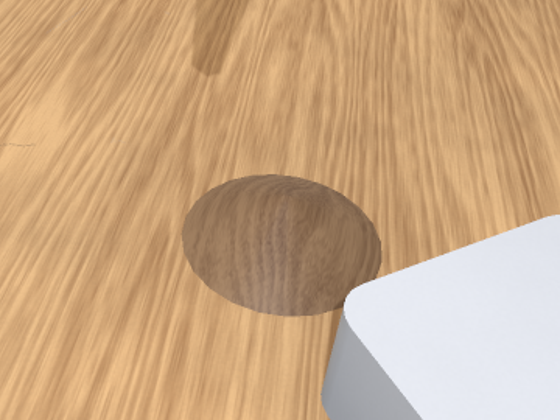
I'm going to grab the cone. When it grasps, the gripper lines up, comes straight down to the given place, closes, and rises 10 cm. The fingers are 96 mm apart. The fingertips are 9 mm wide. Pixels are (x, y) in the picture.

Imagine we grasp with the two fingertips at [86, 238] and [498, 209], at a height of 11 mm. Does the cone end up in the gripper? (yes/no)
no
